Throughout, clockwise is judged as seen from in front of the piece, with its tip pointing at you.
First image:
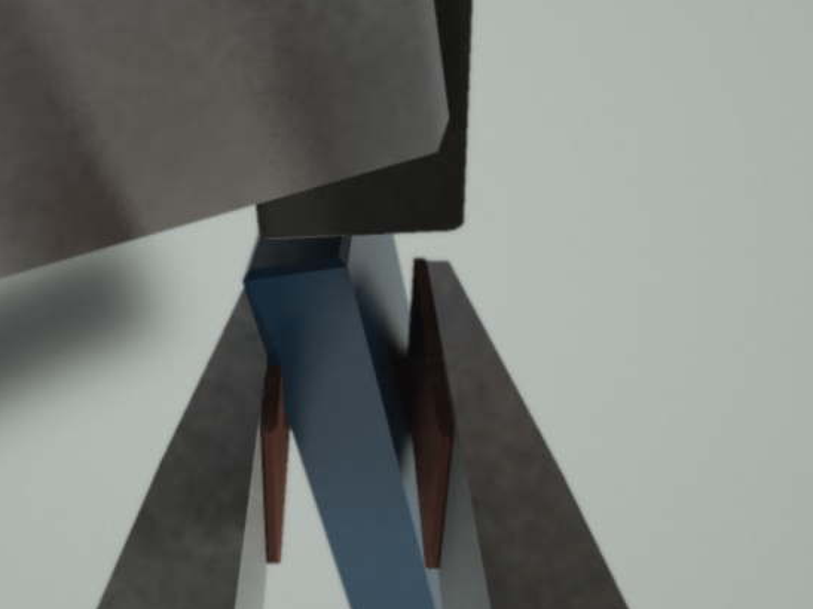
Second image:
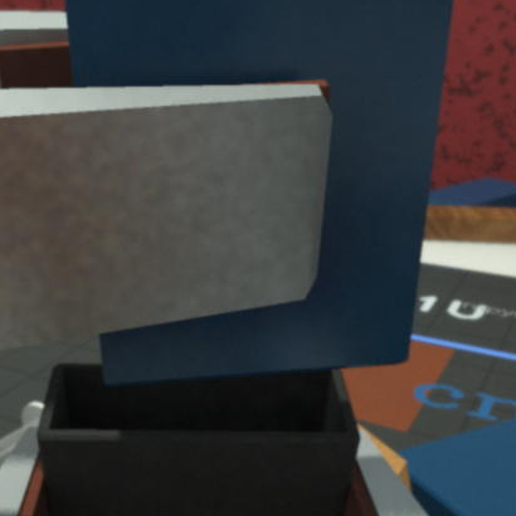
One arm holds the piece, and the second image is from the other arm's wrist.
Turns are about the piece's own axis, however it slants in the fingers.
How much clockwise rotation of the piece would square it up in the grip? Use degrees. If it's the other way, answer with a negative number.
-5.0
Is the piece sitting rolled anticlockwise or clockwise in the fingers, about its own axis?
clockwise
